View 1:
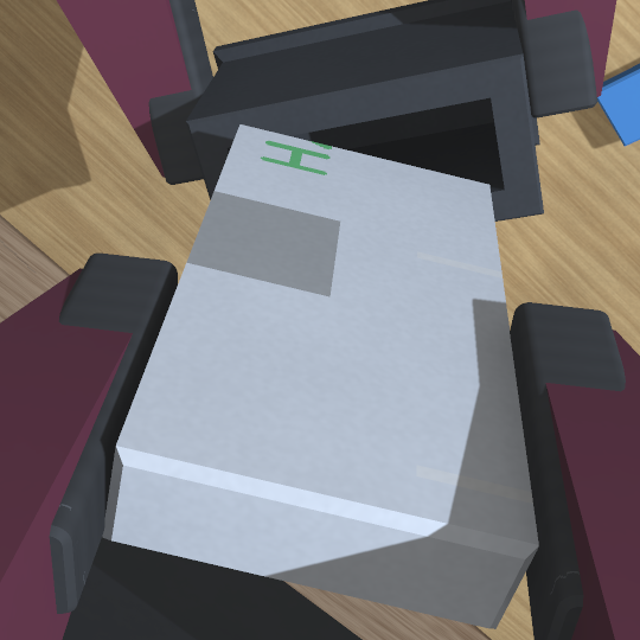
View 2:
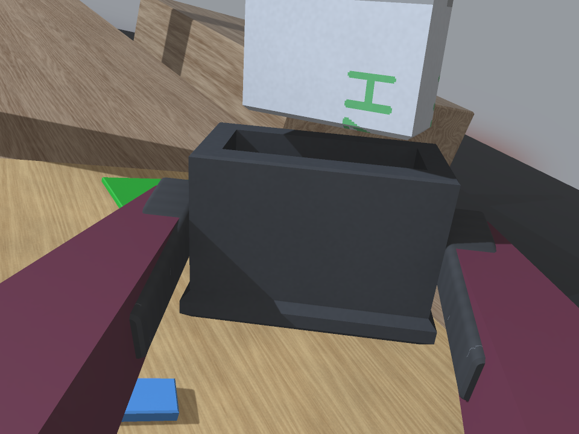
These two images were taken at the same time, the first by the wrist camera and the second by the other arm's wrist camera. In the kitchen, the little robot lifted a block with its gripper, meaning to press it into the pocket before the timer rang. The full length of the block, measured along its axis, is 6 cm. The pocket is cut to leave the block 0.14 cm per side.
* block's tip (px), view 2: (332, 120)
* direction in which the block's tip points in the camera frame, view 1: [0.11, -0.55, 0.83]
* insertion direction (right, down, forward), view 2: [-0.08, 0.90, 0.43]
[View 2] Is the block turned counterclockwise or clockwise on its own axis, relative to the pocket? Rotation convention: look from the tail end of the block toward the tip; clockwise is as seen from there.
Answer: clockwise
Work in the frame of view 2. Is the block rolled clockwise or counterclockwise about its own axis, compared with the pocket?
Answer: clockwise
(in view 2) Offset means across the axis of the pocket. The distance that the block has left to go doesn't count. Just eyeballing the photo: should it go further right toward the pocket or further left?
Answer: It should go further left.
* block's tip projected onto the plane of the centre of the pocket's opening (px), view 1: (358, 170)
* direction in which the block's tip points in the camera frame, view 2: [-0.06, 0.92, 0.39]
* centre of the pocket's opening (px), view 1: (364, 168)
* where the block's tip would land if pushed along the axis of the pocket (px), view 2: (329, 148)
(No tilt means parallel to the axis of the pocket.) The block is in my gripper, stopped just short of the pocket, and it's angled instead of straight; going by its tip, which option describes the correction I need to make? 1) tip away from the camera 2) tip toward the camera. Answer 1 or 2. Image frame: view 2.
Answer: 1
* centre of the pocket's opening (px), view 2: (324, 148)
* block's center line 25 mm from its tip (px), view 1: (343, 294)
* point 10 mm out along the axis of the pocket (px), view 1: (358, 201)
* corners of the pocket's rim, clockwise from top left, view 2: (236, 129), (417, 147), (427, 170), (222, 148)
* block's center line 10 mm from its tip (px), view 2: (338, 59)
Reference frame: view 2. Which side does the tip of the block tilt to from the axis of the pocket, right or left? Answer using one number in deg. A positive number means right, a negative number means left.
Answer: 1
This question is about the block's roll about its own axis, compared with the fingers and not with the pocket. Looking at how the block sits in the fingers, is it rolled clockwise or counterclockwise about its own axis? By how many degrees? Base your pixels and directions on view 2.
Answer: 8 degrees clockwise
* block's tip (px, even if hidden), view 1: (355, 186)
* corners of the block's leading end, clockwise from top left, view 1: (246, 129), (480, 186), (460, 240), (235, 186)
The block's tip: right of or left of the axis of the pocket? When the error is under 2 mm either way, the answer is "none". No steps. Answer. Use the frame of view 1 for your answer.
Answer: none
